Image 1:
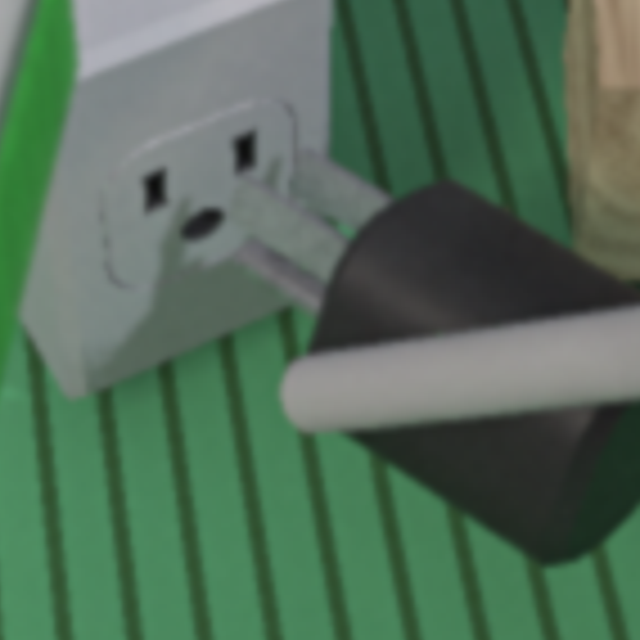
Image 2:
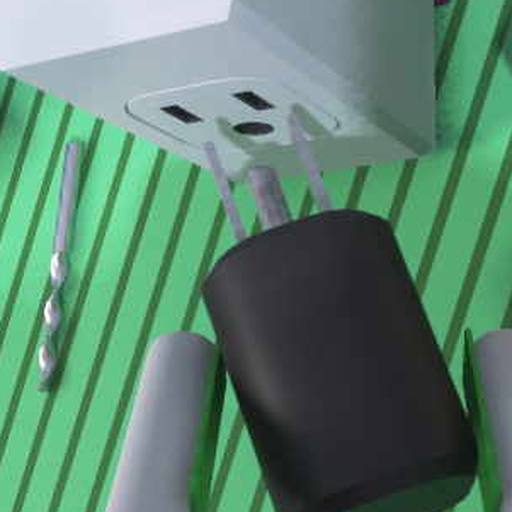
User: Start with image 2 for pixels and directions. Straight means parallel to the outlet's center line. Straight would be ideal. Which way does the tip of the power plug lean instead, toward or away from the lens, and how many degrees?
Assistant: Away from the lens, 13°
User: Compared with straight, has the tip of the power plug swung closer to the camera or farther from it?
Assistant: farther
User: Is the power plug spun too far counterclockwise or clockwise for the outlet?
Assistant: Clockwise
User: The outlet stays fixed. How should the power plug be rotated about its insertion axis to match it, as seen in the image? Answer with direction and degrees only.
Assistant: counterclockwise 25 degrees
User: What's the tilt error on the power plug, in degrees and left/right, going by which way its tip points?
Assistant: 18° left
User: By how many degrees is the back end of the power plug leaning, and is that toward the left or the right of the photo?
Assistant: 18°, toward the right.
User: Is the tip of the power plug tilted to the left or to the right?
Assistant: The tip is tilted to the left.
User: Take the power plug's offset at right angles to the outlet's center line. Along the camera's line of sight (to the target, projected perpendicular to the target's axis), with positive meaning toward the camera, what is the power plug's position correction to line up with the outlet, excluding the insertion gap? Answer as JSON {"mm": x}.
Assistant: {"mm": -3.2}
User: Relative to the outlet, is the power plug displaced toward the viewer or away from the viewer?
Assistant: Toward the viewer
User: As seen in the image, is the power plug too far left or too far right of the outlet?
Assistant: Too far right
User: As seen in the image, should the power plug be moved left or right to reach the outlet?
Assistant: Left
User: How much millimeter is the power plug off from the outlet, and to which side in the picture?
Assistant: 3.1 mm to the right
